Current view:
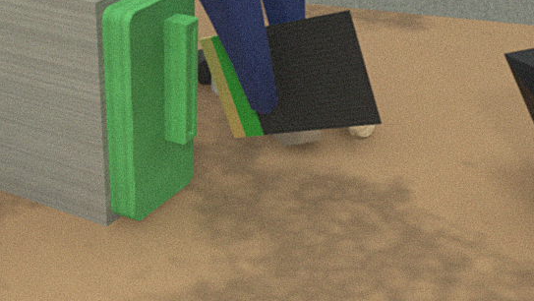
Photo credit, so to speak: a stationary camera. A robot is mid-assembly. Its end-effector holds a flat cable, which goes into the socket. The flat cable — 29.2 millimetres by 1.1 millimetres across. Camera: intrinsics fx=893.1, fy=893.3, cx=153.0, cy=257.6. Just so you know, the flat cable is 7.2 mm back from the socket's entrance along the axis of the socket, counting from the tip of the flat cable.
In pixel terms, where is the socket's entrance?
[191, 83]
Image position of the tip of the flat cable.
[218, 89]
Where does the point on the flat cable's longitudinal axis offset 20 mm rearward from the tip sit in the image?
[278, 80]
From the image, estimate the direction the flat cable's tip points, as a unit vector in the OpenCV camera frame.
[-0.73, -0.02, 0.68]
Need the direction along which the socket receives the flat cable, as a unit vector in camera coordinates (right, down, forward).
[-0.83, -0.29, 0.47]
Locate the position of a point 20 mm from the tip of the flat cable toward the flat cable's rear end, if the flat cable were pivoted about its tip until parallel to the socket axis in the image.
[284, 104]
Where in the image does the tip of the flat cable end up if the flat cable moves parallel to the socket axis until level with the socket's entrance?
[195, 83]
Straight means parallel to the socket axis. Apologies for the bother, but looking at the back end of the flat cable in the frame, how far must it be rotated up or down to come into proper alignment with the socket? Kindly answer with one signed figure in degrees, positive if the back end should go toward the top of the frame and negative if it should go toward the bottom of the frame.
-16°
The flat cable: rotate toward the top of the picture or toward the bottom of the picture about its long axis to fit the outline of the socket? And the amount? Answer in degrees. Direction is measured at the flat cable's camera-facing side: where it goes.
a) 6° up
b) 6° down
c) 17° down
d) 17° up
a
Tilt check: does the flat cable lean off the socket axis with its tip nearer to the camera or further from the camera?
Further
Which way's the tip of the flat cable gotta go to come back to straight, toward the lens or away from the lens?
Toward
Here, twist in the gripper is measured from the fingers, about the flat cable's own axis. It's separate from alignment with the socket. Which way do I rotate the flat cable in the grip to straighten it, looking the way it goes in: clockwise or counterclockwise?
counterclockwise
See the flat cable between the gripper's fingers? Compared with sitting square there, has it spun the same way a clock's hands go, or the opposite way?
It has spun the same way as a clock's hands, by 13°.
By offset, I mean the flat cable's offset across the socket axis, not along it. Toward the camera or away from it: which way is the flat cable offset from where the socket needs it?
Away
